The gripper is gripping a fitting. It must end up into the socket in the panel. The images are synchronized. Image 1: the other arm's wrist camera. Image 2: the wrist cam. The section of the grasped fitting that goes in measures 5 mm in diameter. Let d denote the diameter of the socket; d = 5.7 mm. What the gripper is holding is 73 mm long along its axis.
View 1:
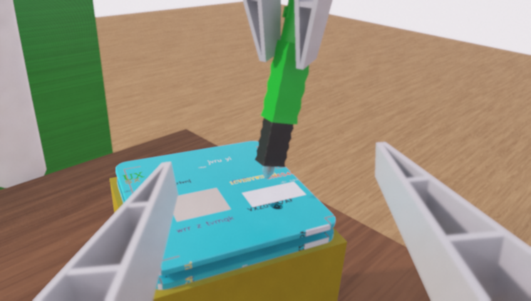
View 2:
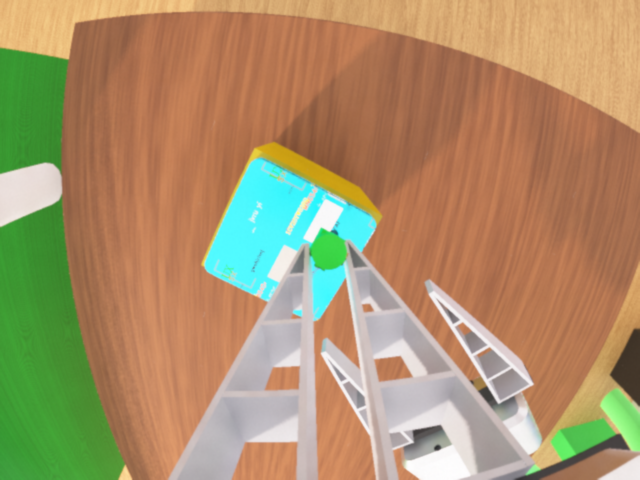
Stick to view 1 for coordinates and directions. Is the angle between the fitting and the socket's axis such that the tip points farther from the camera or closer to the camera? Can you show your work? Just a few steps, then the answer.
If it were straight, the fitting would be seen about 59° from end-on
It's seen about 72° from end-on
Its back end leans 72 - 59 = 13° farther from the camera, so its tip points closer to the camera
Answer: closer

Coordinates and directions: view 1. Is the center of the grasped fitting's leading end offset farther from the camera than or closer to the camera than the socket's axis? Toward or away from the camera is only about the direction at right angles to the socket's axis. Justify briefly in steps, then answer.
View 1: tip at x=266, y=178, socket at x=277, y=205
View 2: tip at x=323, y=239, socket at x=333, y=234
Let g be the gap along the axis, d the offset away from view 1's camera, and s the offset to the right in view 1
s ≈ -5.3 mm
In view 1 it looks 11.1 mm out along the axis: 0.82 g + 0.57 d + 0.01 s = 11.1
In view 2 it looks 1.7 mm out along the axis: 0.31 g - 0.89 d - 0.35 s = 1.7
Solving: g = 10.9 mm, d = 4.0 mm
Answer: farther

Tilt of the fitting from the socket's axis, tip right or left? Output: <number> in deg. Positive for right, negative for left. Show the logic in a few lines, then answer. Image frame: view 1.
Tip at x=266, y=178
50 mm back along its center line: x=291, y=60
If it were straight, that would be at x=273, y=63
The difference has a component of 18.3 px right
At about 2.6 px/mm, that's 18.3 / 2.6 = 7.0 mm
Its back end leans asin(7.0 / 50) = 8° that way, so its tip points left
Answer: -8
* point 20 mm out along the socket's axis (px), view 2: x=336, y=245
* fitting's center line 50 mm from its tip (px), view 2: x=326, y=246
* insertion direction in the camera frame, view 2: [-0.02, -0.32, 0.95]
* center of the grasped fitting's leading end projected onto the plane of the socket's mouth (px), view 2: x=322, y=233
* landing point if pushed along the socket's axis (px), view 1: x=265, y=199
